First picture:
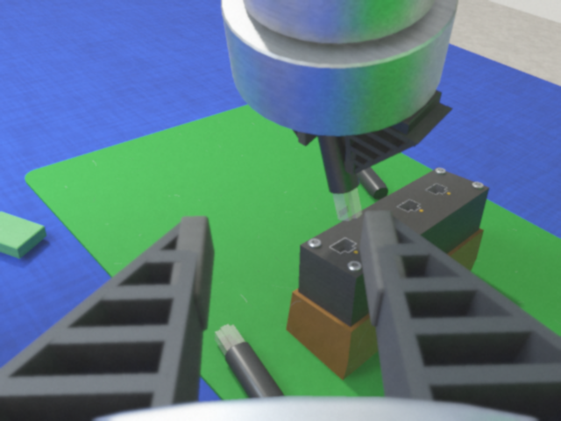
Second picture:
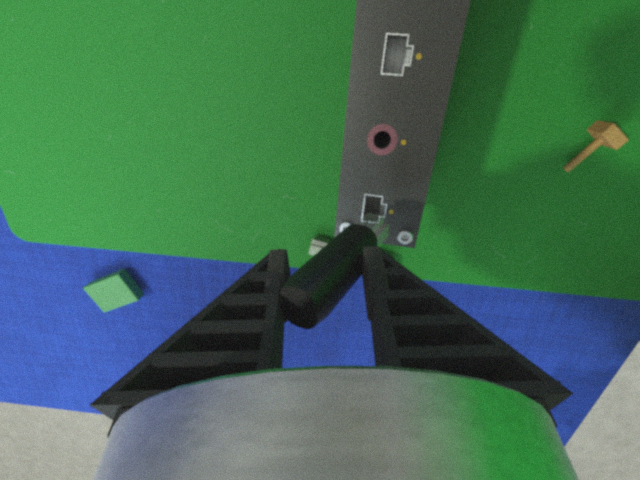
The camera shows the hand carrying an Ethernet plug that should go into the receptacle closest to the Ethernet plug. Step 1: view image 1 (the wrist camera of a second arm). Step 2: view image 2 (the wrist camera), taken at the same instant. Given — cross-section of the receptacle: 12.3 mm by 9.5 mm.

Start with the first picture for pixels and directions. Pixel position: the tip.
(350, 215)
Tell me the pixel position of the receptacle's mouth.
(342, 245)
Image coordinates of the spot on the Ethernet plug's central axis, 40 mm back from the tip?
(334, 139)
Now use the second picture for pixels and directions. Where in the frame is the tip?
(375, 227)
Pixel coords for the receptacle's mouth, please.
(371, 209)
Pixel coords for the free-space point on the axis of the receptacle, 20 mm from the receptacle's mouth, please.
(368, 226)
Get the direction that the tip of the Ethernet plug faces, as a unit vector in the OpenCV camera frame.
[0.49, -0.42, 0.76]
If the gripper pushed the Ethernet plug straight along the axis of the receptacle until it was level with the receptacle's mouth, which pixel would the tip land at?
(378, 210)
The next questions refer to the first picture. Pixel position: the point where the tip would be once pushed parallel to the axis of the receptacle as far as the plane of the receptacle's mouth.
(347, 247)
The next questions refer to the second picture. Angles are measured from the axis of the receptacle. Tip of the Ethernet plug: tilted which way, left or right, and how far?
17° to the right
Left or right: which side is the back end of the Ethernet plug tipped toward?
Left
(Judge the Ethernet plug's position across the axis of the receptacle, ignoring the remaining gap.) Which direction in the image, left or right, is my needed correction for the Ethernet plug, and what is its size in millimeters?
Left, 2.9 mm
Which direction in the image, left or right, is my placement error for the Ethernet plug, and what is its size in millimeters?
Right, 2.9 mm
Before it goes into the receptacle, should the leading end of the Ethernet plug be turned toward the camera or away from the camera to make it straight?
away
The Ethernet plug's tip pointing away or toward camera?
toward
